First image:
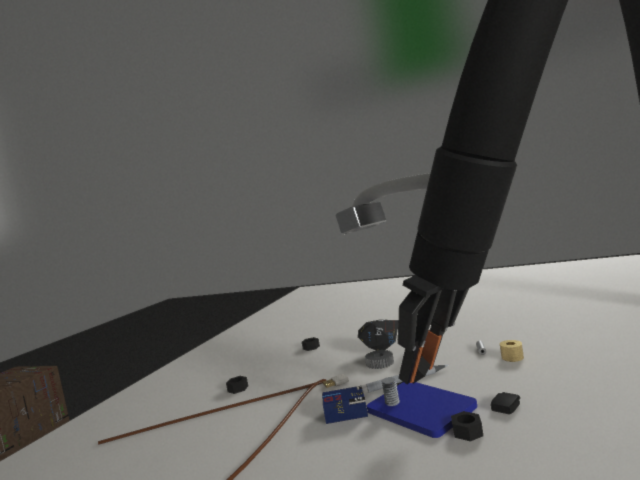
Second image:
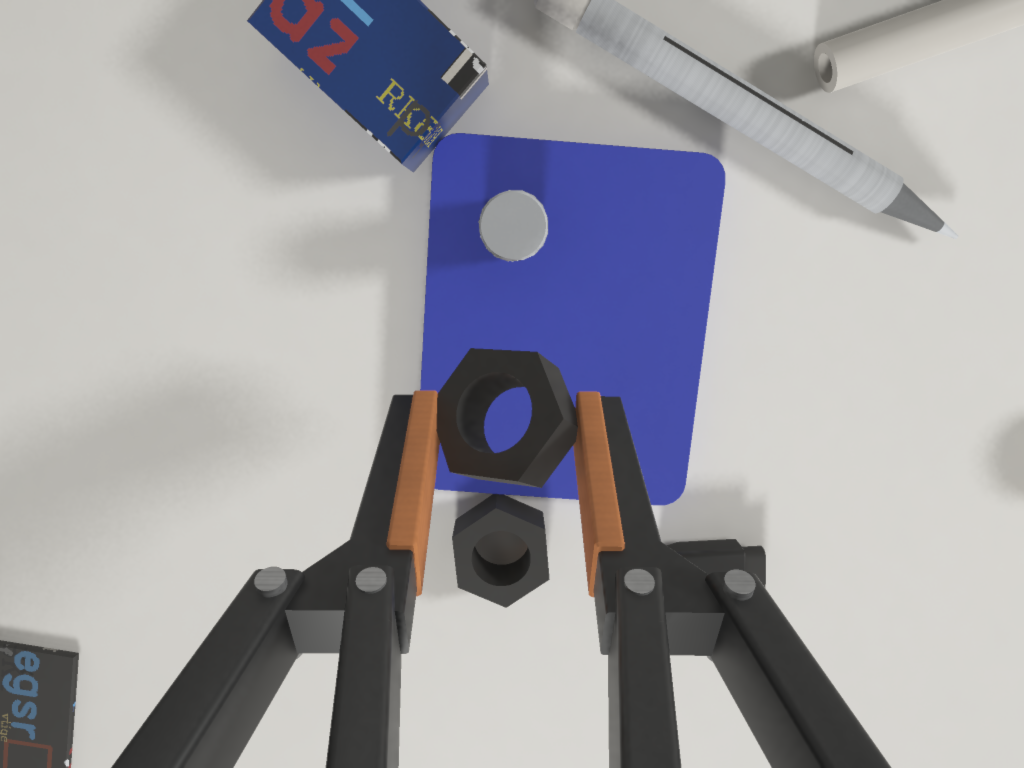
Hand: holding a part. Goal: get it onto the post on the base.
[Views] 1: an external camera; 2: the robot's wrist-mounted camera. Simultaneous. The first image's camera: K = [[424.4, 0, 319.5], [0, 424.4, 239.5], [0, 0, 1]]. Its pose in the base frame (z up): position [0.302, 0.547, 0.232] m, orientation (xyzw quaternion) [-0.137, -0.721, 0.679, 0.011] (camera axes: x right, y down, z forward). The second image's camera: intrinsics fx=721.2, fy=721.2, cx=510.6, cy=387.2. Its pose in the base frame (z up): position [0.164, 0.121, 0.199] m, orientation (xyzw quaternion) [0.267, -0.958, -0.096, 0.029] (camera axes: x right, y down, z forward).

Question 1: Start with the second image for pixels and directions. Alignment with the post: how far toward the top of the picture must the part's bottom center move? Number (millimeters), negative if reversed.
41.8

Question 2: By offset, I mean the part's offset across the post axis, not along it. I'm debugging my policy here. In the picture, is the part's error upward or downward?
Downward

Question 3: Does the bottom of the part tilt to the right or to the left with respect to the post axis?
Right

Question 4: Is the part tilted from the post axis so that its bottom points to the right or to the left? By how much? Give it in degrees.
Right, 22.6°

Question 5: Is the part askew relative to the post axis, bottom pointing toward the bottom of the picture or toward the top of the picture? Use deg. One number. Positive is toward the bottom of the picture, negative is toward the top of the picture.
23.2

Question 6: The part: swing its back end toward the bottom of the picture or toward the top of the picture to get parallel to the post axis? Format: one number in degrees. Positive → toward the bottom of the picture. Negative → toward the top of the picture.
23.2

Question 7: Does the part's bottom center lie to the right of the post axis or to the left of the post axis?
Right

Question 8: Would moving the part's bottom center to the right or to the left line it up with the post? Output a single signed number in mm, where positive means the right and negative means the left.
-1.1
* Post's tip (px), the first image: (388, 379)
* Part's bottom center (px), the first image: (419, 372)
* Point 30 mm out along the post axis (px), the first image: (384, 353)
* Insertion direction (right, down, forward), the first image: [0.17, 0.98, 0.08]
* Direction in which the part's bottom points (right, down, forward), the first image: [0.68, 0.73, 0.04]
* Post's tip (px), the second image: (513, 225)
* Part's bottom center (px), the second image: (518, 424)
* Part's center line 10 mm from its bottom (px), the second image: (500, 415)
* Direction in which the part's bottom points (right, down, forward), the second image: [0.38, 0.22, 0.90]
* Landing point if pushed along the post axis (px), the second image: (517, 408)
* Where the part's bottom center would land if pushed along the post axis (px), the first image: (421, 386)
